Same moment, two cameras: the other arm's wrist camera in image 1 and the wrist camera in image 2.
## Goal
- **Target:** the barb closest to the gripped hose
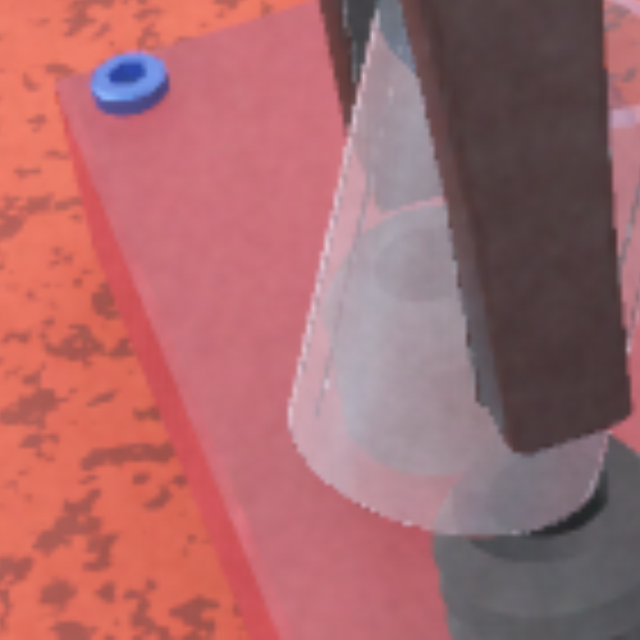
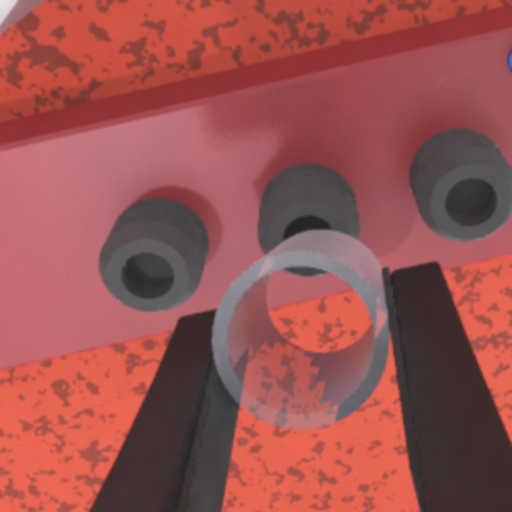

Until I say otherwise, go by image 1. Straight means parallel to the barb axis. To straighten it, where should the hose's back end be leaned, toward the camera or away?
It should be leaned toward the camera.

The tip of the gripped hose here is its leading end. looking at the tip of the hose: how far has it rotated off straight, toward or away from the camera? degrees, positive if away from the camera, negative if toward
-5.5°

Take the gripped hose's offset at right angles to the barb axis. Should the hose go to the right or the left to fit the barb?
It should go to the right.

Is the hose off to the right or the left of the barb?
It's off to the left.

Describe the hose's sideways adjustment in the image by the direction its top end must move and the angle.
Left, 20.6°

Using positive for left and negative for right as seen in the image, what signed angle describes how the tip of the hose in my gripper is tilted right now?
20.6°

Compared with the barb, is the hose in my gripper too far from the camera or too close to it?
It's too close to the camera.

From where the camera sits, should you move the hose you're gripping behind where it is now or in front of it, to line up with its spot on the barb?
Behind

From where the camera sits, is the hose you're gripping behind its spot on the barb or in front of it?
In front
